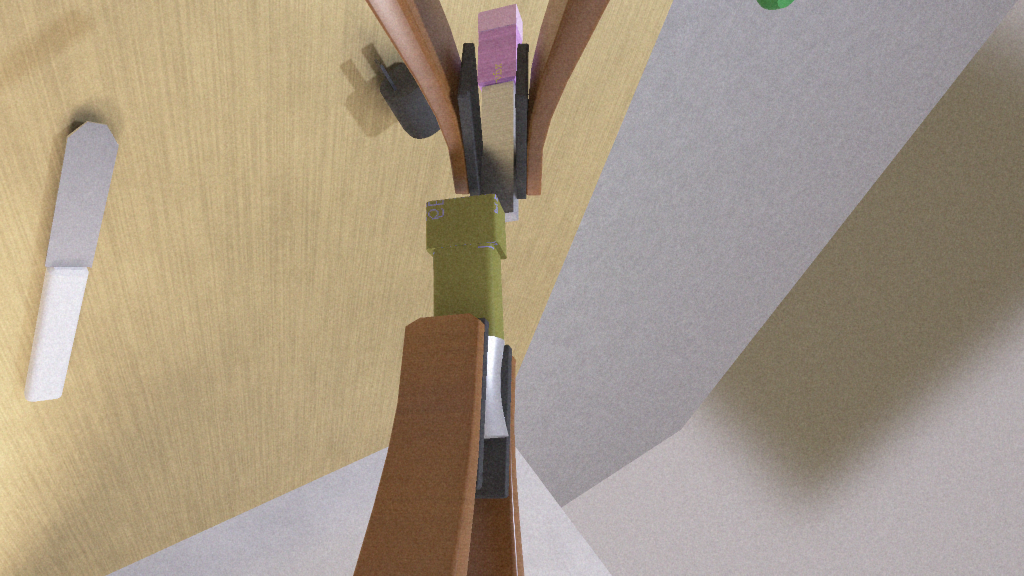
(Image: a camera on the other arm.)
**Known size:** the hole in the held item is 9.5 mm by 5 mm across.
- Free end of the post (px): (498, 218)
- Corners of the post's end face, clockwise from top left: (479, 217), (513, 212), (518, 220), (484, 225)
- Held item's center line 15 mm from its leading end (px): (468, 267)
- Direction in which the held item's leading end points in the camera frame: [-0.05, -0.96, 0.29]
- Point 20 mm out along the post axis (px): (498, 294)
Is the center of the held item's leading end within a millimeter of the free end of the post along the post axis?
Yes
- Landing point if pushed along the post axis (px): (466, 204)
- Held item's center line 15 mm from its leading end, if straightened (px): (464, 265)
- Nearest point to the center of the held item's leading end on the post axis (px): (498, 221)
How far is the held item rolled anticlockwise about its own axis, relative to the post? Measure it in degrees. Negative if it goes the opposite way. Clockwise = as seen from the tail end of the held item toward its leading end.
-5.9
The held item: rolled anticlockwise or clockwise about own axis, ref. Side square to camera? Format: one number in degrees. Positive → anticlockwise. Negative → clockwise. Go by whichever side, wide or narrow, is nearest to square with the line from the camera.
13.9
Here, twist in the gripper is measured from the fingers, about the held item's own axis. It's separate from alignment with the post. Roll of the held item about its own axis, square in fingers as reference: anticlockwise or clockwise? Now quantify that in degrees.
5.8° clockwise
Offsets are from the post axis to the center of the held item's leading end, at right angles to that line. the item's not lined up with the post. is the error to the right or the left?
to the left
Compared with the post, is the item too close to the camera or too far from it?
Too close
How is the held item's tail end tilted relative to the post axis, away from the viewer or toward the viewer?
Away
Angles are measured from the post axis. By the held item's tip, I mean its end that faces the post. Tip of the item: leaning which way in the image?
Left
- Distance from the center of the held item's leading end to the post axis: 10 mm
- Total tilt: 5.7°
